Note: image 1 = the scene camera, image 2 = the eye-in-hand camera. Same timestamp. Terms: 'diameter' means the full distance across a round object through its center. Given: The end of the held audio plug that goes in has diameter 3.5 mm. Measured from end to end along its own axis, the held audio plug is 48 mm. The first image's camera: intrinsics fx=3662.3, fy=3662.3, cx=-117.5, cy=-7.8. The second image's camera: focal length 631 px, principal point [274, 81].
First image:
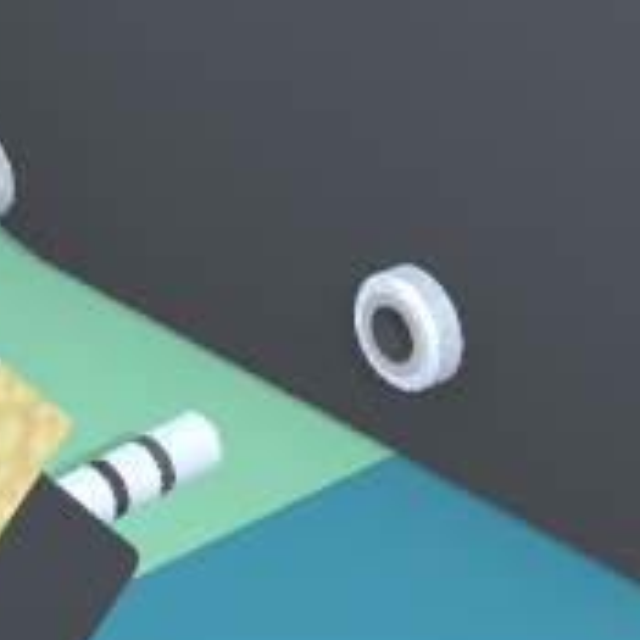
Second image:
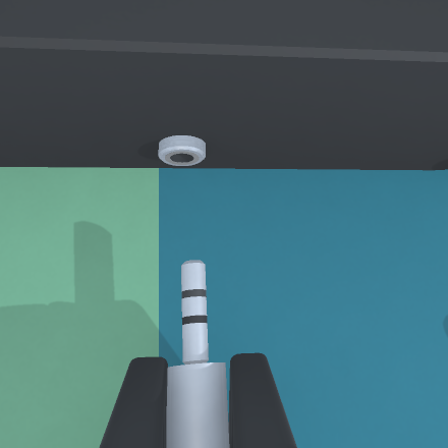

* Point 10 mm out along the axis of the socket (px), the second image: [180, 218]
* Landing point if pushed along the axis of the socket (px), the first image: [415, 349]
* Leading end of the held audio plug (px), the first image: [207, 436]
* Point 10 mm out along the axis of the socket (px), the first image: [267, 385]
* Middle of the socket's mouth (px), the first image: [392, 334]
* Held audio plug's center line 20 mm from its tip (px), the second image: [197, 414]
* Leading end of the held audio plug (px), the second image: [193, 261]

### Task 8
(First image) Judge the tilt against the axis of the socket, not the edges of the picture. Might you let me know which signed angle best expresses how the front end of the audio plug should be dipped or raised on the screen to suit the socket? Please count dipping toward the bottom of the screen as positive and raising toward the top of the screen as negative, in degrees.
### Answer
+4.1°

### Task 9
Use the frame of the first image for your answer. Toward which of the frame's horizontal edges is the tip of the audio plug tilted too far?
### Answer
Toward the top edge
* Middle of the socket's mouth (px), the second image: [182, 157]
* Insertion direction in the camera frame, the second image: [-0.05, -0.86, 0.50]
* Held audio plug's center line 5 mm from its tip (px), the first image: [143, 469]
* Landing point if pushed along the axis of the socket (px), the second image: [194, 158]
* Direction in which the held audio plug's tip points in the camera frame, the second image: [-0.09, -0.89, 0.45]

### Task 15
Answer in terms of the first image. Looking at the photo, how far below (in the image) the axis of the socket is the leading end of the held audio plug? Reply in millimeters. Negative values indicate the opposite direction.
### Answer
1.4

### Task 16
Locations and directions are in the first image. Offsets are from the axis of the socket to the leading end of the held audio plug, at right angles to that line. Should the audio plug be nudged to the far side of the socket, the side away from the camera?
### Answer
Yes

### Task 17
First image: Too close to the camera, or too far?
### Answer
Too close.

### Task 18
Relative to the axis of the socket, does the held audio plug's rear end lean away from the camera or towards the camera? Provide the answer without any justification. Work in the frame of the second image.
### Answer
Away

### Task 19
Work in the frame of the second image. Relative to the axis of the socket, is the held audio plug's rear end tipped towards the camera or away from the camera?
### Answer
Away

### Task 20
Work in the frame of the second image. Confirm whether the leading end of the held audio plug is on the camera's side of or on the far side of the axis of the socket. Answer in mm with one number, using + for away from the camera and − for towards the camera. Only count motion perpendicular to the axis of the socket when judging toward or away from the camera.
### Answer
0.2
